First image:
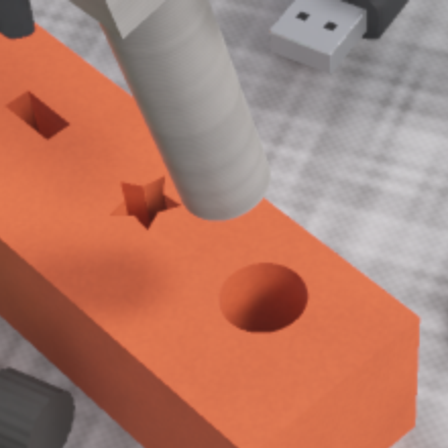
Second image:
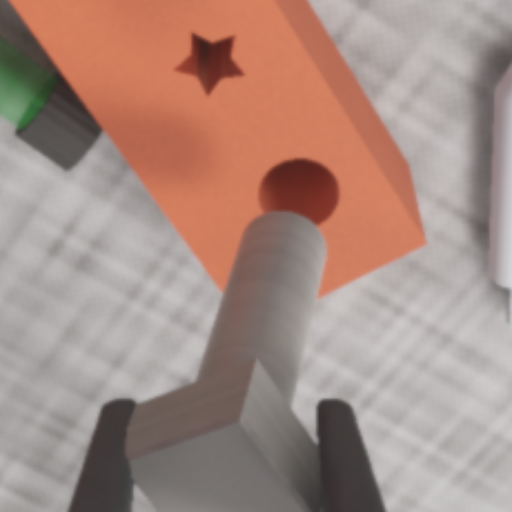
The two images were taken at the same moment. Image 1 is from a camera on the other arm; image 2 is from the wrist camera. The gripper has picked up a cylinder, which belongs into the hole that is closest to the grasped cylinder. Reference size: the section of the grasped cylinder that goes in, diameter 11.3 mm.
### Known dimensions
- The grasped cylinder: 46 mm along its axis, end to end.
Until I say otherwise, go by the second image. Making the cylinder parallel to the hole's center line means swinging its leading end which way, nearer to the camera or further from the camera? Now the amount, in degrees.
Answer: 2° further
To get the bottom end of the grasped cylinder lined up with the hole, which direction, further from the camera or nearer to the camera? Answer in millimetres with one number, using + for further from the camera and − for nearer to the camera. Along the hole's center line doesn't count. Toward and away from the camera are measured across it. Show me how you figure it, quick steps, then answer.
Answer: The second image: leading end at [283, 248], hole at [298, 194]
The first image: leading end at [224, 181], hole at [263, 297]
Let g be the gap along the axis, d the offset away from the second image's camera, and s the offset to the right in the second image
s ≈ -2.7 mm
In the second image it looks 6.7 mm out along the axis: 0.48 g + 0.88 d + 0.01 s = 6.7
In the first image it looks 14.1 mm out along the axis: 0.63 g - 0.76 d + 0.16 s = 14.1
Solving: g = 19.5 mm, d = -3.0 mm
So: +3.0
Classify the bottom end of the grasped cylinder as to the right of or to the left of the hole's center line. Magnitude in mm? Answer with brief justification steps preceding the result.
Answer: Leading end at [283, 248], hole at [298, 194]
Gap along the axis ≈ 19.5 mm
Pushed straight in, it lands at [278, 177]
Its miss has a component of 18.8 px to the left
Scale that way ≈ 7.1 px/mm
Offset = 18.8 / 7.1 = 2.6 mm
So: 2.6 mm left
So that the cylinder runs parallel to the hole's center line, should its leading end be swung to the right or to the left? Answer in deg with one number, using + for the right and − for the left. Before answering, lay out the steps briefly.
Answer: Leading end at [283, 248]
30 mm back along its center line: [243, 394]
If it were straight, that would be at [292, 384]
The difference has a component of 49.5 px to the left
At about 8.91 px/mm, that's 49.5 / 8.91 = 5.6 mm
Its back end leans asin(5.6 / 30) = 11° that way, so its leading end points to the right
So: -11
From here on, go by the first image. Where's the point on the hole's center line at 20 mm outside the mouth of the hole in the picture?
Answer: [252, 190]
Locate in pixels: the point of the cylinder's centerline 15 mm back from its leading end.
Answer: [190, 99]
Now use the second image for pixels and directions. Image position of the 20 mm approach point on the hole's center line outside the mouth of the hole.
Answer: [305, 268]
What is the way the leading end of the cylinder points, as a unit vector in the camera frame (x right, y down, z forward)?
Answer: [0.18, -0.55, 0.81]
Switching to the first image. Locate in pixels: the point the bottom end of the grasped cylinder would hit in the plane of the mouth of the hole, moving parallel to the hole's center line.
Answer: [237, 285]
